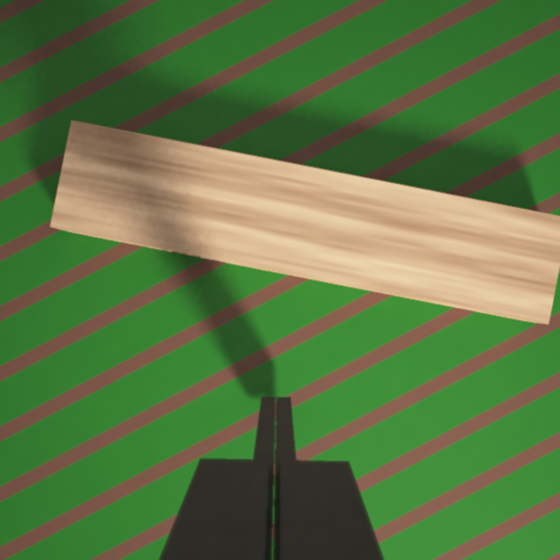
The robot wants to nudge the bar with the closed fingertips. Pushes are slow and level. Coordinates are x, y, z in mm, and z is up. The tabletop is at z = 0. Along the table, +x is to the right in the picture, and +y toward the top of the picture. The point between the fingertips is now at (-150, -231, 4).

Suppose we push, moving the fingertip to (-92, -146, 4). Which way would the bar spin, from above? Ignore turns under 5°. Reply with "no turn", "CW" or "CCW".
CCW

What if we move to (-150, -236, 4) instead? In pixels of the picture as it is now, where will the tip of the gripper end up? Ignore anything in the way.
(278, 424)
